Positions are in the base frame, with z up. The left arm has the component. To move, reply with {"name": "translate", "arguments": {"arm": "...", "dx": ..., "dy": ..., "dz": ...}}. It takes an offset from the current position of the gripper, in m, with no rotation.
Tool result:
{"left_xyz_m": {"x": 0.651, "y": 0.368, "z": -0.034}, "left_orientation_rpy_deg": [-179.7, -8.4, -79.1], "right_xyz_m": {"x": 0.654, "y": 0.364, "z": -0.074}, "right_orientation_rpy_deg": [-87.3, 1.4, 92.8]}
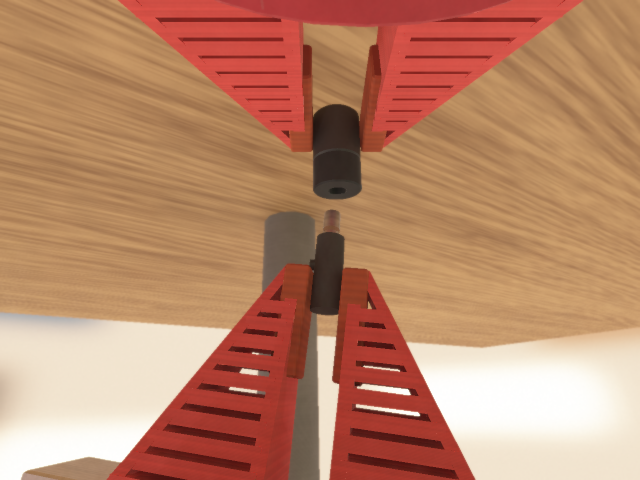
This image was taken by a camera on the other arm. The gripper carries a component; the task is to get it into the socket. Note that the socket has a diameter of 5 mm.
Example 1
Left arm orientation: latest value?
[-179.7, -8.4, -79.1]
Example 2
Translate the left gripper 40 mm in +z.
{"name": "translate", "arguments": {"arm": "left", "dx": 0.000, "dy": 0.000, "dz": 0.040}}
